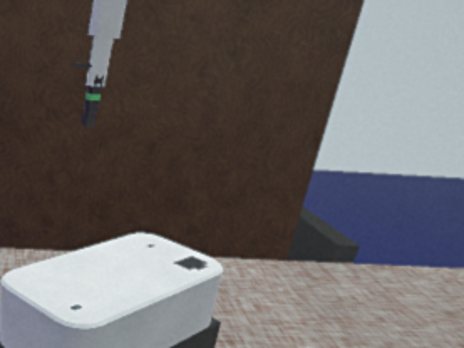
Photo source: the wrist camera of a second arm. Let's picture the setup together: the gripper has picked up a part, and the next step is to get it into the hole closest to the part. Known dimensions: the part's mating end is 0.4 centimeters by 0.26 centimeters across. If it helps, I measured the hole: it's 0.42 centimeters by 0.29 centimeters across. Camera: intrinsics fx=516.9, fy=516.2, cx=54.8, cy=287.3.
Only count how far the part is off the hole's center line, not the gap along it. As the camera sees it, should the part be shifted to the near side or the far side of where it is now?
the far side
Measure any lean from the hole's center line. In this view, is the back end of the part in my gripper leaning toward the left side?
No
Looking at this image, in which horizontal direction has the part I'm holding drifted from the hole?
To the left.
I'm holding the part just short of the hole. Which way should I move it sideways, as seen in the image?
Right.
